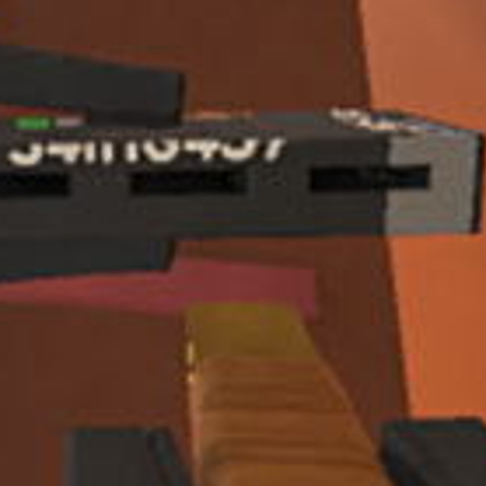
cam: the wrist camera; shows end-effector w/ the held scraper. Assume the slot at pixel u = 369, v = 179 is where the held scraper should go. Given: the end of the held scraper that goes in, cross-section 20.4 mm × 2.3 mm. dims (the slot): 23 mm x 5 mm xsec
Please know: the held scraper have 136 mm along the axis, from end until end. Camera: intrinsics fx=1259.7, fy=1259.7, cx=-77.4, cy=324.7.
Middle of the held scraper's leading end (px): (238, 304)
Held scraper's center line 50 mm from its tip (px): (254, 361)
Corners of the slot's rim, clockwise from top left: (309, 167), (430, 165), (428, 190), (308, 193)
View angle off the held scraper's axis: 11°
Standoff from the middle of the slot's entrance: 2.6 mm
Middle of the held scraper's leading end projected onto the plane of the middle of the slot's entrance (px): (236, 301)
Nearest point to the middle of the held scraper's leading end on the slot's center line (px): (372, 180)
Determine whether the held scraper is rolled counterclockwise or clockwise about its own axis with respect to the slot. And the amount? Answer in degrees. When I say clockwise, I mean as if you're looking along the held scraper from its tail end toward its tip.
0°
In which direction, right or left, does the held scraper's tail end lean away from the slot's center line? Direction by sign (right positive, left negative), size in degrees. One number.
-7
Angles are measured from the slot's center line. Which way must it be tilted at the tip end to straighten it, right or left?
left
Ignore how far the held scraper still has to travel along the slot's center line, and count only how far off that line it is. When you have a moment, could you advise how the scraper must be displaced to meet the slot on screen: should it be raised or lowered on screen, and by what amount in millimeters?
Raised, 25.1 mm
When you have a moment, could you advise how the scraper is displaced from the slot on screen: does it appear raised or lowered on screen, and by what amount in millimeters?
Lowered, 25.1 mm
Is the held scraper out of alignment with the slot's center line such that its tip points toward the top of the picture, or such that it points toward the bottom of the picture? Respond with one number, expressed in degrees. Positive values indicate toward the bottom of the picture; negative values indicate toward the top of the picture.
2
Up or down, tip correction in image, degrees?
Up 2°
